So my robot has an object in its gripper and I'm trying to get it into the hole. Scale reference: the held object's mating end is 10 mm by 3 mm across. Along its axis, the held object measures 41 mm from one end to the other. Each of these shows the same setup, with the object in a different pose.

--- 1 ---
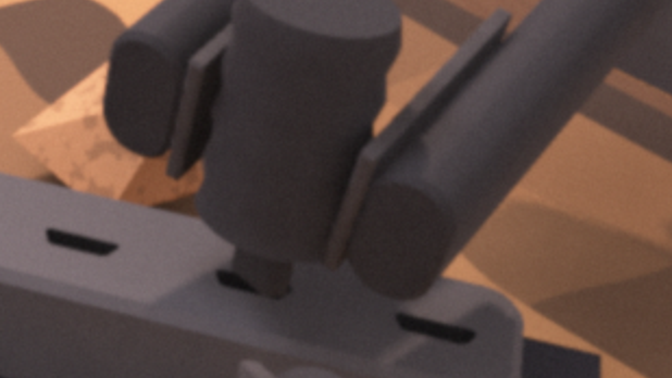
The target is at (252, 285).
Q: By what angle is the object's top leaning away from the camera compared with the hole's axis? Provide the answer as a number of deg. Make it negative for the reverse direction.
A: 0
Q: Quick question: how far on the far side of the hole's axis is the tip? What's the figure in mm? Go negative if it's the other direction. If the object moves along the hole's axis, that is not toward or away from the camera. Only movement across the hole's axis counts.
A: -5
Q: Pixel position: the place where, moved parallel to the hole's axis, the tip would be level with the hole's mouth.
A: (249, 304)

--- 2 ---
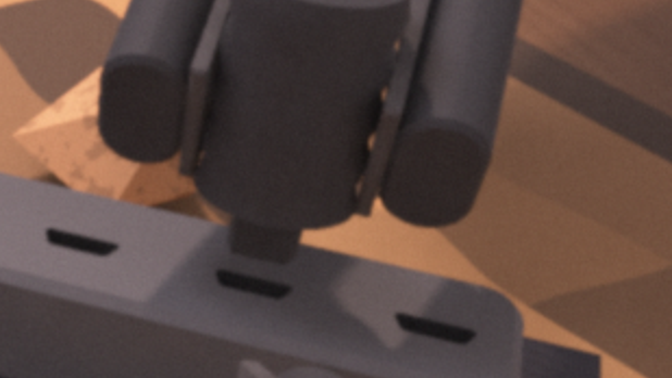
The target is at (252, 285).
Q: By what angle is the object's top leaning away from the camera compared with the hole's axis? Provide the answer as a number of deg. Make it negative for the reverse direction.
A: 0
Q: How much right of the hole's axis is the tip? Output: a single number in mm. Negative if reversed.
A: 0
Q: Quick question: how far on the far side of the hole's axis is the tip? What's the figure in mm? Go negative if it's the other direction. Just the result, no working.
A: 0
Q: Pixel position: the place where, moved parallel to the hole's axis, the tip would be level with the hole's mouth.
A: (252, 285)

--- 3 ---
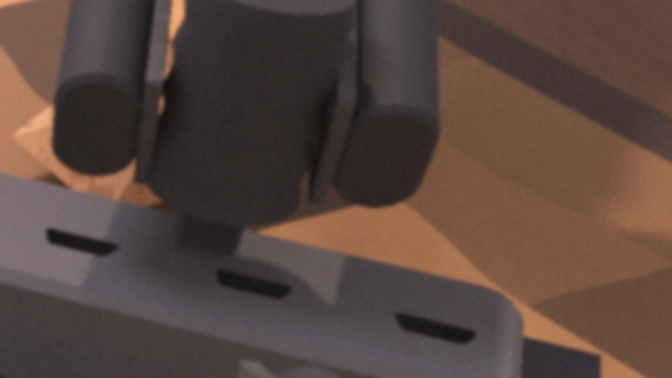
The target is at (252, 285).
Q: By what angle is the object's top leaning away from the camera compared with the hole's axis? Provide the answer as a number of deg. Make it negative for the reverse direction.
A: 0
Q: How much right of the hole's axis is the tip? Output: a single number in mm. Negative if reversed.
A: -8
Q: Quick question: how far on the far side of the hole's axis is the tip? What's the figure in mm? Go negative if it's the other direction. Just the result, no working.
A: 5
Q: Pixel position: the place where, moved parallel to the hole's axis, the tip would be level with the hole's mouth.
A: (202, 256)

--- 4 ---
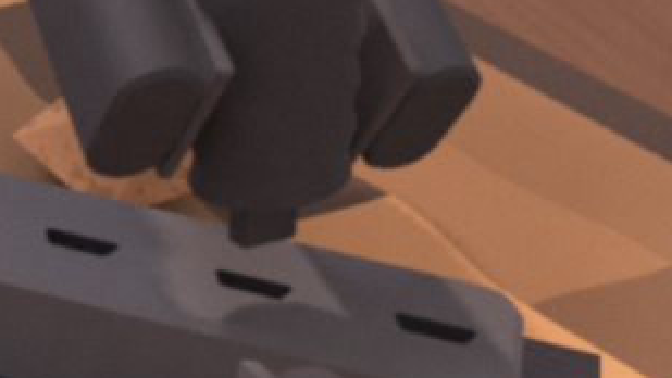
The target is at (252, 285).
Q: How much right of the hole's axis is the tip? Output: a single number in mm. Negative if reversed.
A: 0
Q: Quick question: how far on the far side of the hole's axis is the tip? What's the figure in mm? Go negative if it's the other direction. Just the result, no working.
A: 0
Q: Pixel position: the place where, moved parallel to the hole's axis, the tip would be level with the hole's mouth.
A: (254, 285)

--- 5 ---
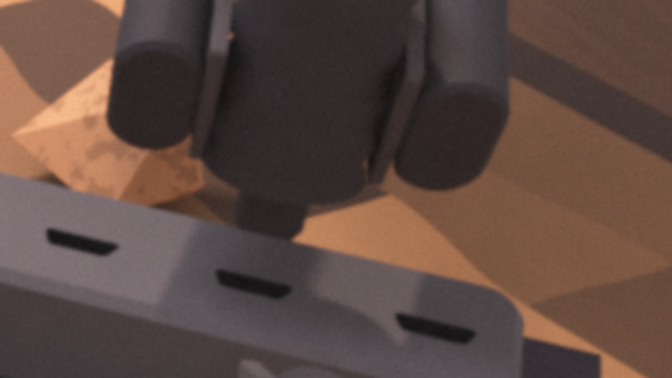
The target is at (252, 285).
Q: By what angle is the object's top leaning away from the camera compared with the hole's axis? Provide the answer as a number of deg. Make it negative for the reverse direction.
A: 0
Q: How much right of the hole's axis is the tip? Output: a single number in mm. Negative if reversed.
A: 0
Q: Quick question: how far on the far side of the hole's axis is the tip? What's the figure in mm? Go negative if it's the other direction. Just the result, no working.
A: 2
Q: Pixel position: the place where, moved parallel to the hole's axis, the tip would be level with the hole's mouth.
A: (254, 276)

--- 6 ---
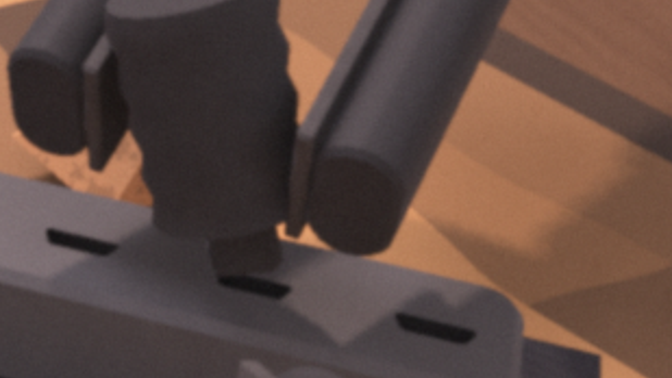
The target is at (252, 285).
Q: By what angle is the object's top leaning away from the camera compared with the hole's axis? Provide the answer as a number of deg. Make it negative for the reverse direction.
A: 1
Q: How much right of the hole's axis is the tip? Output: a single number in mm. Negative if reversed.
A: -1
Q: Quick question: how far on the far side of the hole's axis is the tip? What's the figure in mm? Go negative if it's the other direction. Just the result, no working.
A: -4
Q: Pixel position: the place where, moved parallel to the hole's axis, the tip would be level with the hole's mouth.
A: (240, 296)

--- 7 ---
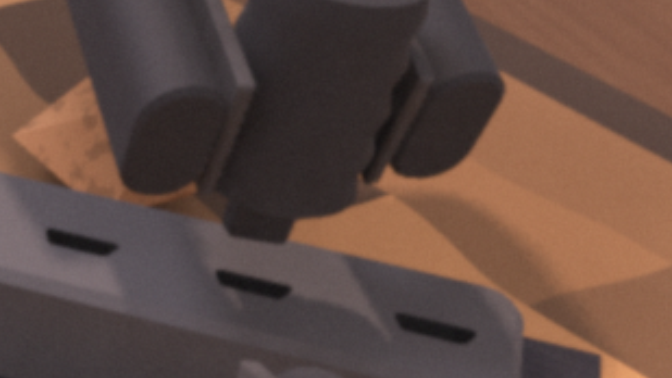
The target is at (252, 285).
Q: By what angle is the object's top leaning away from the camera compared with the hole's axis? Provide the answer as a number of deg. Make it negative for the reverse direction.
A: -4
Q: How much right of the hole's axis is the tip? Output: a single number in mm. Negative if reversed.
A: -1
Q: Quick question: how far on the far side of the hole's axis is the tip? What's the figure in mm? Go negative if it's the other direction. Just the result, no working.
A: 2
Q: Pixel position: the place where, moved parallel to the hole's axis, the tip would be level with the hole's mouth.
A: (246, 275)

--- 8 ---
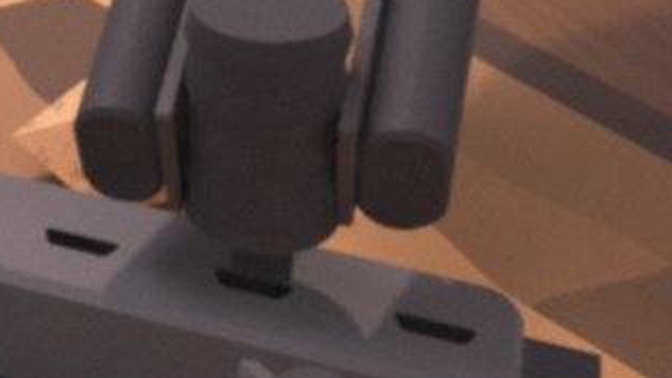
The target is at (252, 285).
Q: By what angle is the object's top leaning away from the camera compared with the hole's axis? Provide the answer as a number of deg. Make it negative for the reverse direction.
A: -4
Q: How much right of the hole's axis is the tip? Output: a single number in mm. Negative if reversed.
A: 0
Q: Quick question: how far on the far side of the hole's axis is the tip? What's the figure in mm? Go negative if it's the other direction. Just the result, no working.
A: 2
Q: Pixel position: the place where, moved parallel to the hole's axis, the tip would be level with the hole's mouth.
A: (257, 277)
